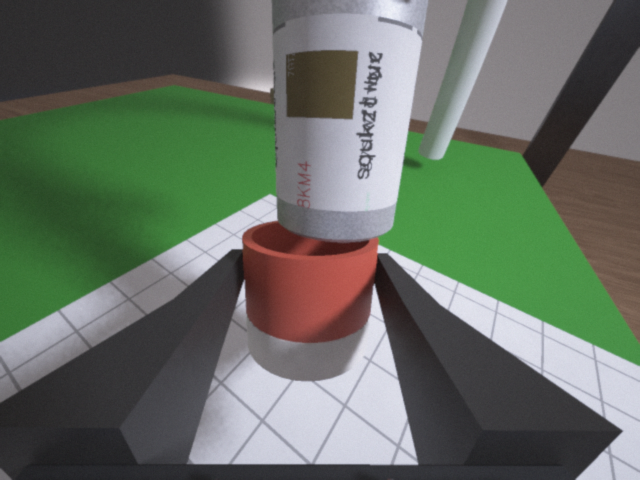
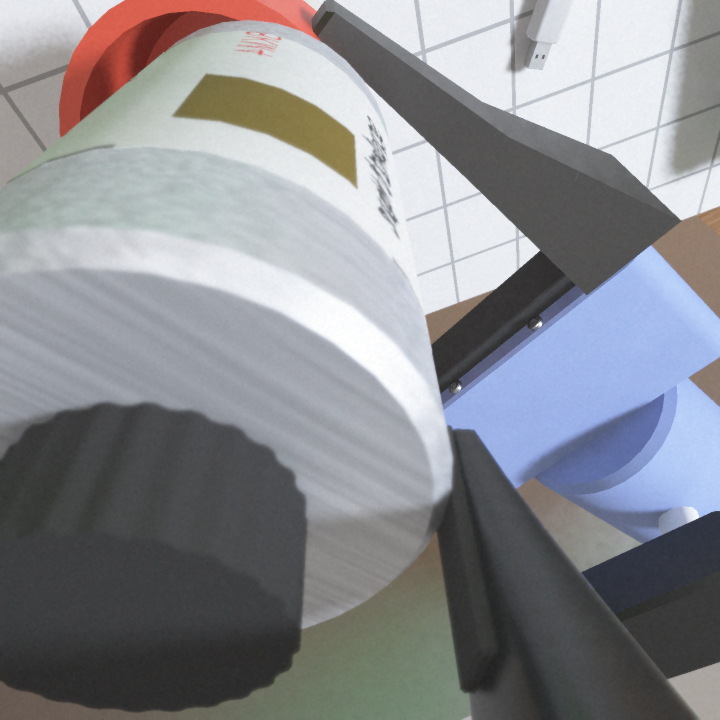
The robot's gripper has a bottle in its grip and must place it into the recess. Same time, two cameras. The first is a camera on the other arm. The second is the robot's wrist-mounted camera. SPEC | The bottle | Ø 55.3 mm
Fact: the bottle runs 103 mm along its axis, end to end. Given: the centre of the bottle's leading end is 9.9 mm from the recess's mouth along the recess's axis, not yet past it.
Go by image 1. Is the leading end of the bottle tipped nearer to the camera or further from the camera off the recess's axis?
Further
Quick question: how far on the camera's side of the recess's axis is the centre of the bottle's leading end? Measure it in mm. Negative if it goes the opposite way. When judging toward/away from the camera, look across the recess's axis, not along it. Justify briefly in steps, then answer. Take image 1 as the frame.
Image 1: leading end at (334, 221), recess at (311, 234)
Image 2: leading end at (263, 165), recess at (213, 163)
Let g be the gap along the axis, d the offset away from image 1's camera, and s the offset to the right in image 1
s ≈ 11.5 mm
In image 1 it looks 6.9 mm out along the axis: 0.96 g + 0.29 d - 0.01 s = 6.9
In image 2 it looks 7.8 mm across the axis (right is positive): -1.0 d - 0.04 s = 7.8
Solving: g = 9.8 mm, d = -8.3 mm
Answer: +8.3
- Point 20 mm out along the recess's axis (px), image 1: (312, 196)
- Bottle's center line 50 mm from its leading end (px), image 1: (341, 107)
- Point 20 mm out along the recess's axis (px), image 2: (188, 192)
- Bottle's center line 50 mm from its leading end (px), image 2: (227, 284)
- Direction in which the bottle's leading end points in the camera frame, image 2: [-0.02, -0.62, 0.79]
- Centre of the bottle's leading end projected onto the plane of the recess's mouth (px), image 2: (271, 152)
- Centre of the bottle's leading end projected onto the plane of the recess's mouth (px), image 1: (333, 240)
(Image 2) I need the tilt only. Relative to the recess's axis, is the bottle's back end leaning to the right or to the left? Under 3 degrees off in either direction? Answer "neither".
Right
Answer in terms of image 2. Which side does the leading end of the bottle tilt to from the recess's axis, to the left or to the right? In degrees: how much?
Left, 4 degrees
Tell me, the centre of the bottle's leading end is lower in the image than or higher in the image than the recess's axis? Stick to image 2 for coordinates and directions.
Higher
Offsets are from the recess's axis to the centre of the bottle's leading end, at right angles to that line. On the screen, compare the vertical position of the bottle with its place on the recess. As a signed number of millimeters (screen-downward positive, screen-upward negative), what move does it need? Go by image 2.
+2.7 mm
